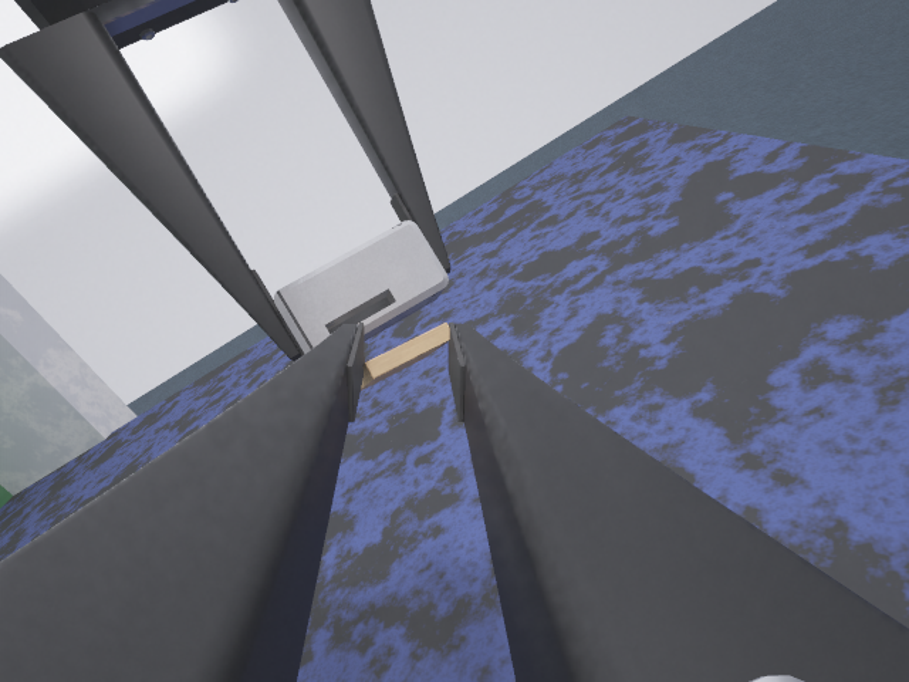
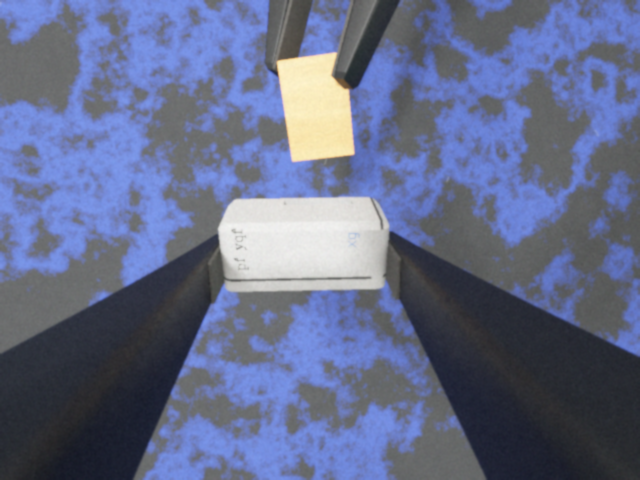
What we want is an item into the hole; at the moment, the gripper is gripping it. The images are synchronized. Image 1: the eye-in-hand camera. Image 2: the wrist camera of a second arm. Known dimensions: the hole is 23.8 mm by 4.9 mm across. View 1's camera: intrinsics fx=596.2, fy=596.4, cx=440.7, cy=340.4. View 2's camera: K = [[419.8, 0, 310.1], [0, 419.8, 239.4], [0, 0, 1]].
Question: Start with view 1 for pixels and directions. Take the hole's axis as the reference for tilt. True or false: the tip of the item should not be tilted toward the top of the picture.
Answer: False

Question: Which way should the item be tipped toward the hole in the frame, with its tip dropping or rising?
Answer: rising

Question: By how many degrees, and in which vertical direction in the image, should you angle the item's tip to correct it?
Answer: 3° up

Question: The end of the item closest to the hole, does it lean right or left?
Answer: It leans left.

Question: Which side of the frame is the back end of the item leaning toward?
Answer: Right

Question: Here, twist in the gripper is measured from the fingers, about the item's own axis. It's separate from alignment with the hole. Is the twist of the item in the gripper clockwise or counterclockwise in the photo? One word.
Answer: counterclockwise

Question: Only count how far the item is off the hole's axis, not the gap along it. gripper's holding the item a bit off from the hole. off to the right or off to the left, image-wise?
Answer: to the right

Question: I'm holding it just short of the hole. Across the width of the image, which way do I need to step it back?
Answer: To the left.

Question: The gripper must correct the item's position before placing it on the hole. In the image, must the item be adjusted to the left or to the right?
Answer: To the left

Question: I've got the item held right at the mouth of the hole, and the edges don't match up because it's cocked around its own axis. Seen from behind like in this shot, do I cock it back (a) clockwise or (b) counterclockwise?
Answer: b

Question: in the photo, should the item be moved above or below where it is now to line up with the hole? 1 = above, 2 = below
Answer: 1
